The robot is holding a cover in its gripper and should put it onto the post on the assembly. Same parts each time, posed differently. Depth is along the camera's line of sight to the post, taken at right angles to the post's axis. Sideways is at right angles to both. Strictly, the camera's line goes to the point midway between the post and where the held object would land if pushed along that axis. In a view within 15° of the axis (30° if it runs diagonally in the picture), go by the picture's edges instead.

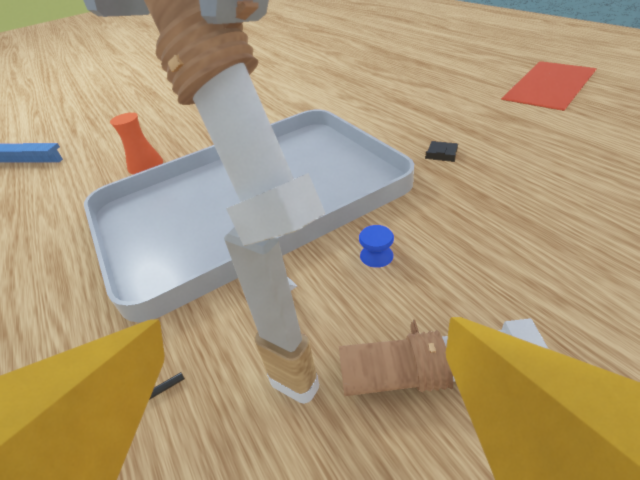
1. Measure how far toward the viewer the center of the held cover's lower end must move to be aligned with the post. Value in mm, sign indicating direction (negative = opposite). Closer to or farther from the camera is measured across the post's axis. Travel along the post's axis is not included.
-12
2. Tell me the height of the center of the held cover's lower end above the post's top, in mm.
8

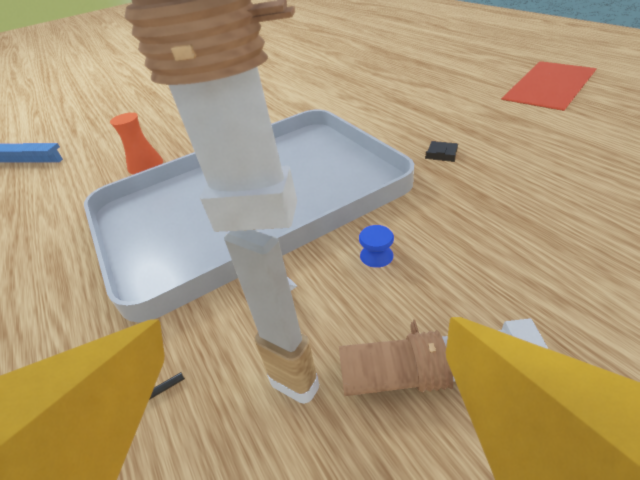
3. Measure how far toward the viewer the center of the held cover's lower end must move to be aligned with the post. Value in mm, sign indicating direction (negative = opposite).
-3
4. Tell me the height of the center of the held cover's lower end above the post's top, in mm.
9

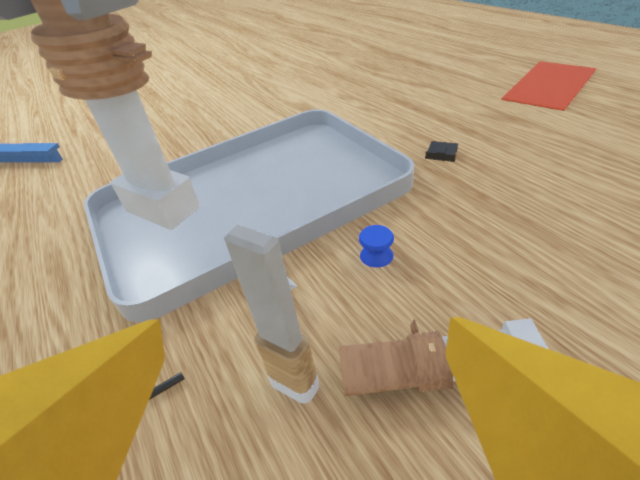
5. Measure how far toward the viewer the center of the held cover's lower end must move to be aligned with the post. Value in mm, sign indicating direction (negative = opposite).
+23
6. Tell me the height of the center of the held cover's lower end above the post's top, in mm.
4

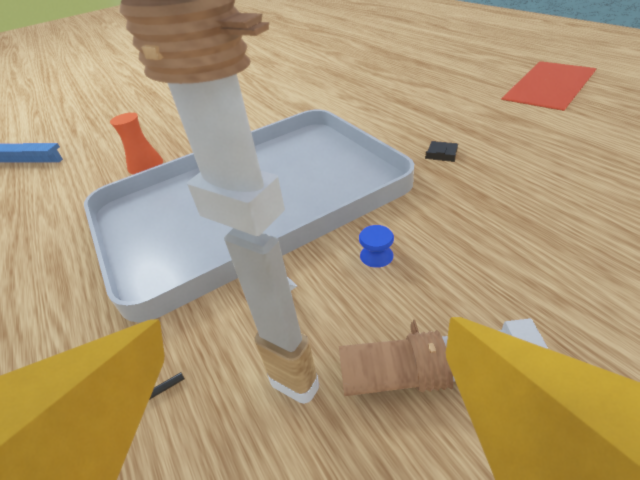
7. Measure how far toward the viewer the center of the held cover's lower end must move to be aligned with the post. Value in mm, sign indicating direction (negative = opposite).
0
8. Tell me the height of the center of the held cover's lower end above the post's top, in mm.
9

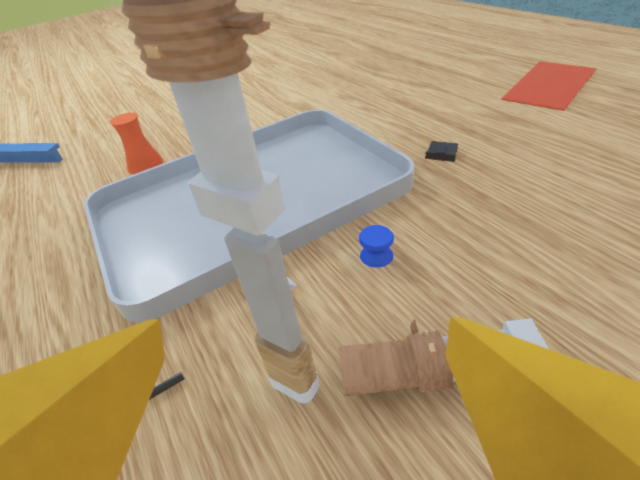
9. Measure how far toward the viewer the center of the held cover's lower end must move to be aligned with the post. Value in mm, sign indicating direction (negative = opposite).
0
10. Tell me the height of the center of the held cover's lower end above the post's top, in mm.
9

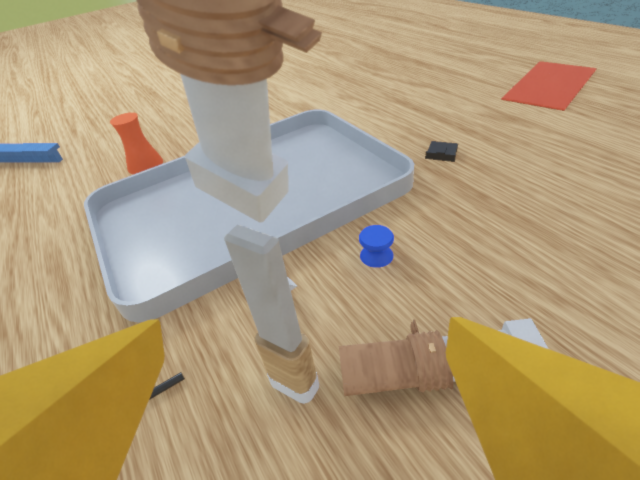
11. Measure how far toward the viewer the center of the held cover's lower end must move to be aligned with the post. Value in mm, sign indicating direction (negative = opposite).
-2
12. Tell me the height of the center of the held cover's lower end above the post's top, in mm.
18

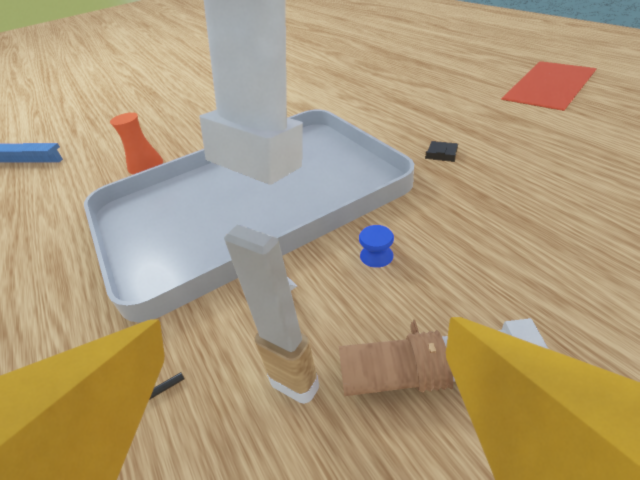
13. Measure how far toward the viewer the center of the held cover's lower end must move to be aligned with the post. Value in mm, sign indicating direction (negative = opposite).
-3
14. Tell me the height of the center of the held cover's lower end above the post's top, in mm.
25

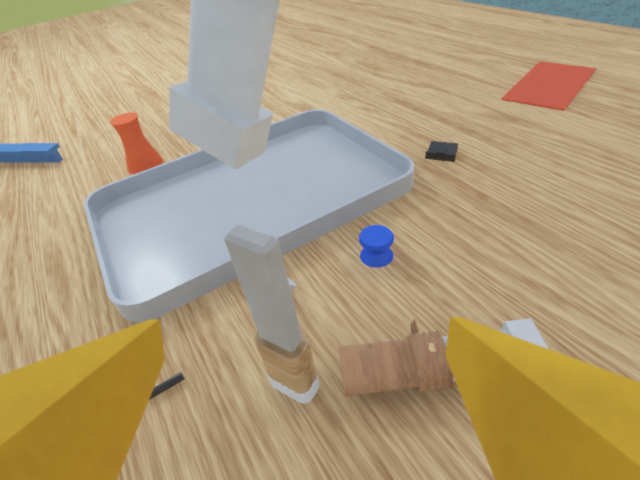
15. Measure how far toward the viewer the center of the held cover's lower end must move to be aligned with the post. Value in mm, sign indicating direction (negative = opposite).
+6
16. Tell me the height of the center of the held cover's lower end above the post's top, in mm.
29
